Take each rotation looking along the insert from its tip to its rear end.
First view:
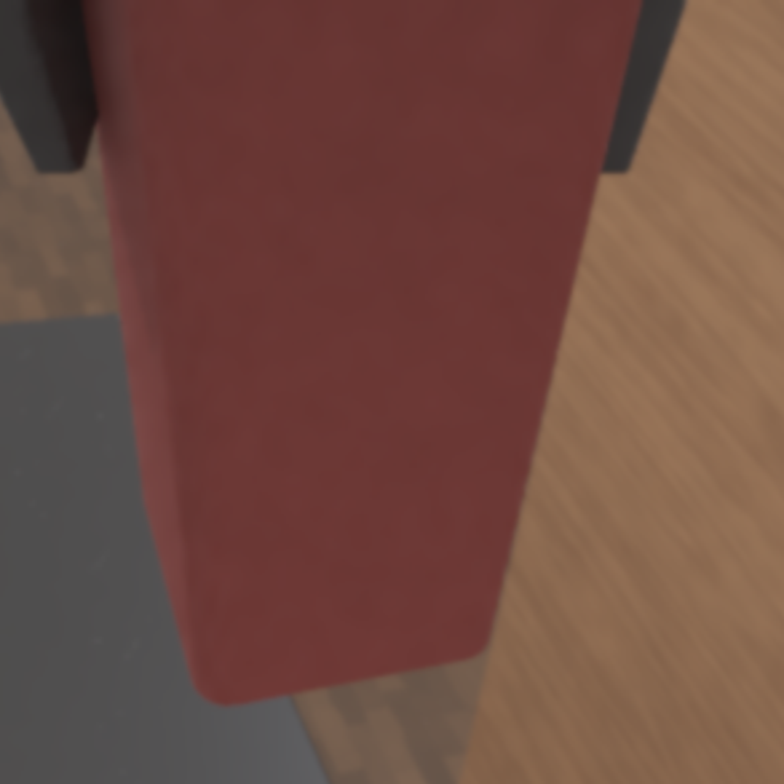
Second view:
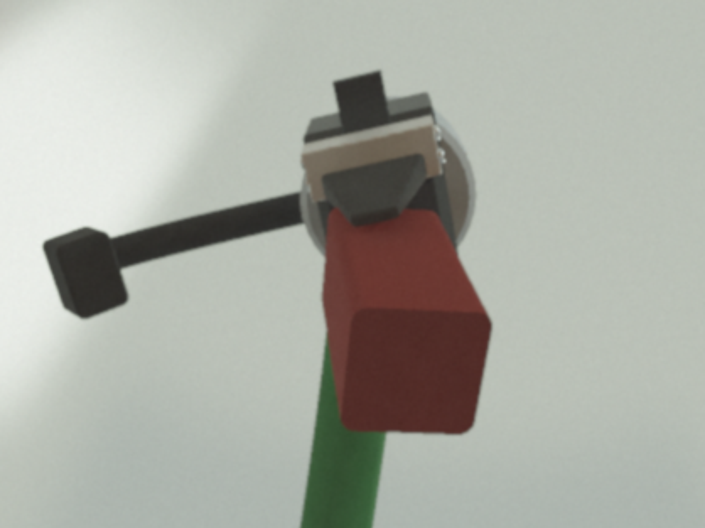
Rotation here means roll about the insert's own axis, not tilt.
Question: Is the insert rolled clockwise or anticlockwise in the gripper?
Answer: Clockwise
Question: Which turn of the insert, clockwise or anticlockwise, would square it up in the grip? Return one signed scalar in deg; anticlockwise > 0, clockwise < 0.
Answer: +17.0
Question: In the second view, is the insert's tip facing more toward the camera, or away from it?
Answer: Toward
